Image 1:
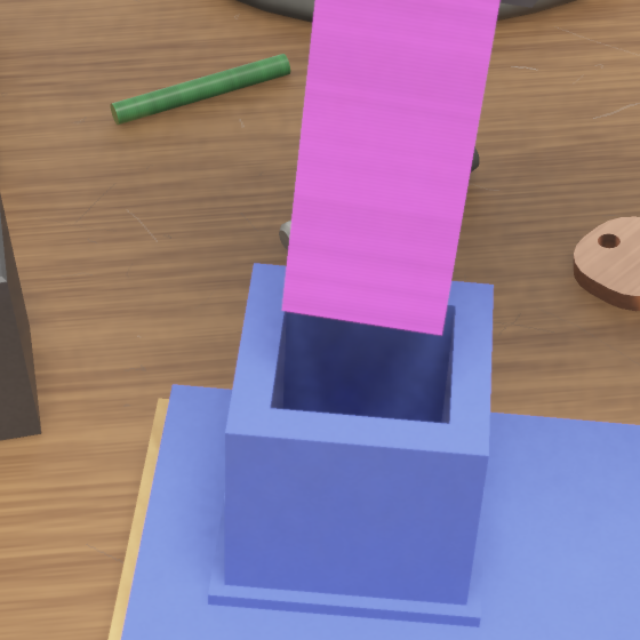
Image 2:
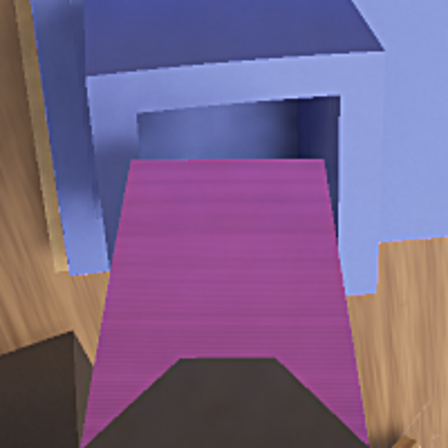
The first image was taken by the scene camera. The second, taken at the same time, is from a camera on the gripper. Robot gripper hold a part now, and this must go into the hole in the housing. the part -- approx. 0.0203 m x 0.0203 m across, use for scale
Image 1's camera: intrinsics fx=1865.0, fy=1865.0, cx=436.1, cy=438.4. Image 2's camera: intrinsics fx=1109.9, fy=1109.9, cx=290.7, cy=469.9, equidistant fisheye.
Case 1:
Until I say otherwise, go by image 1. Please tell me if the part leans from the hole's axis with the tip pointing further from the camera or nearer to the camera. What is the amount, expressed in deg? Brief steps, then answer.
Tip at [369, 278]
30 mm back along its center line: [399, 70]
If it were straight, that would be at [384, 85]
The difference has a component of 17.7 px further from the camera
At about 4.83 px/mm, that's 17.7 / 4.83 = 3.7 mm
Its rear end leans asin(3.7 / 30) = 7° that way, so its tip points nearer to the camera
Final answer: 7° nearer
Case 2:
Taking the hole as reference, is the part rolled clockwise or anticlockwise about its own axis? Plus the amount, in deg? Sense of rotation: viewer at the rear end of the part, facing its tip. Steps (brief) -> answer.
Across its tip, its midline runs from [292, 266] to [446, 291]
Matched to the hole, that would run from [291, 268] to [447, 289]
So it's rolled about 2° clockwise
Final answer: 2° clockwise
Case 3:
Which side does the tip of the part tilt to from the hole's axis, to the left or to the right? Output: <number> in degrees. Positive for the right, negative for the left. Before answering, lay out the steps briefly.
Tip at [369, 278]
30 mm back along its center line: [399, 70]
If it were straight, that would be at [384, 85]
The difference has a component of 13.5 px to the right
At about 8.41 px/mm, that's 13.5 / 8.41 = 1.6 mm
Its rear end leans asin(1.6 / 30) = 3° that way, so its tip points to the left
Final answer: -3
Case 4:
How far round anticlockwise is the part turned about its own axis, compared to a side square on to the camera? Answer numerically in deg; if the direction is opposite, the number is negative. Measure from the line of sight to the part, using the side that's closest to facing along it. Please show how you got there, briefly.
Across its tip, its midline runs from [292, 266] to [446, 291]
Square to the camera, that would run from [292, 267] to [447, 290]
So it's rolled about 1° clockwise
Final answer: -1
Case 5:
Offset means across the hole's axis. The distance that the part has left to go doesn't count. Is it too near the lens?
No
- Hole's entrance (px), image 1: [366, 355]
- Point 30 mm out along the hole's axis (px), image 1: [380, 173]
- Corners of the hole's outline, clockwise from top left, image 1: [287, 290], [455, 305], [449, 423], [270, 408]
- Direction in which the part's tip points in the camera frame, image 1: [-0.14, 0.78, 0.61]
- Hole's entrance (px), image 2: [242, 191]
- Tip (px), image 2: [227, 242]
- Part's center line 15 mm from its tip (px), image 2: [227, 316]
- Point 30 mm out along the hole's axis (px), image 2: [284, 341]
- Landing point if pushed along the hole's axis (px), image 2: [216, 196]
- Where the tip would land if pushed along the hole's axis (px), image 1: [365, 339]
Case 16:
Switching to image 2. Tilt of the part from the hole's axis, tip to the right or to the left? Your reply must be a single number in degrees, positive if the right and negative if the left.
6
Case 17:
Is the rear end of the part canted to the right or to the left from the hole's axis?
Left
